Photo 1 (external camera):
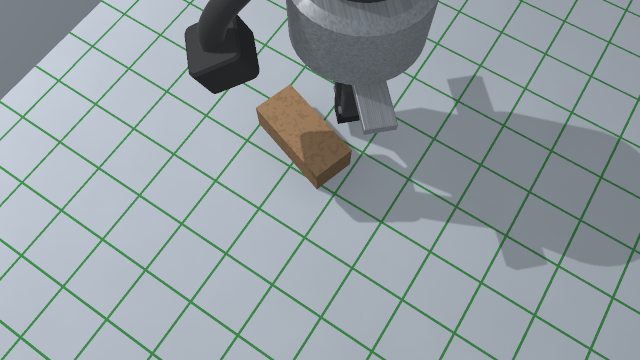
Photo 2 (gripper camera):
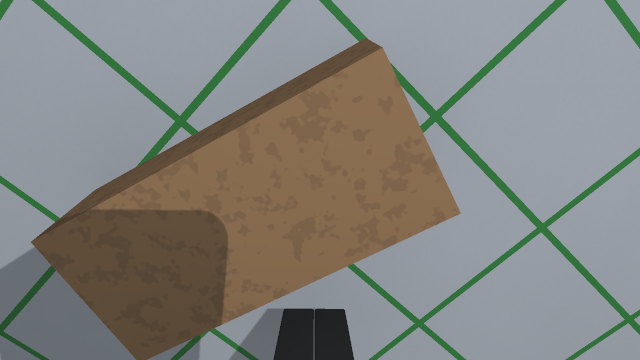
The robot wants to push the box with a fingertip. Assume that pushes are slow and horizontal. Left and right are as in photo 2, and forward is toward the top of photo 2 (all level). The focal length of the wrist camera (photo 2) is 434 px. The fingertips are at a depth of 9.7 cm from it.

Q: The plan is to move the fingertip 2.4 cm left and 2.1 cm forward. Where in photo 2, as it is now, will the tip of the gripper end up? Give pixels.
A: (194, 262)

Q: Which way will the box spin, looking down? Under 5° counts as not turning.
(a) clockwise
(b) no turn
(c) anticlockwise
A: a
